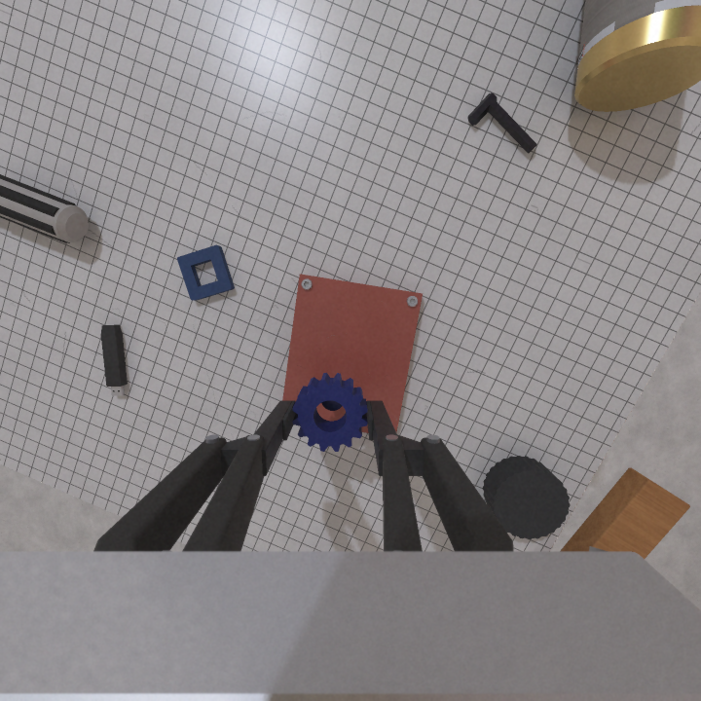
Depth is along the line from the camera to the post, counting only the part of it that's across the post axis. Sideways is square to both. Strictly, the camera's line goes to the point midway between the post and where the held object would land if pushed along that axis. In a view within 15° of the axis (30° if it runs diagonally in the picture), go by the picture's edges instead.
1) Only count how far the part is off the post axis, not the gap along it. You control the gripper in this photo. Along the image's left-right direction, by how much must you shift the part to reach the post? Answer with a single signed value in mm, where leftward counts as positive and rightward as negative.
+1 mm
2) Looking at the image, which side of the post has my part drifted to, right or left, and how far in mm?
Right, 1 mm
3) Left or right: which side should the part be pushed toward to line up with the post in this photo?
left
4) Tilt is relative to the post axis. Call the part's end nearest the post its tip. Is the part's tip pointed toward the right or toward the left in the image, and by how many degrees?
Toward the left, 4°
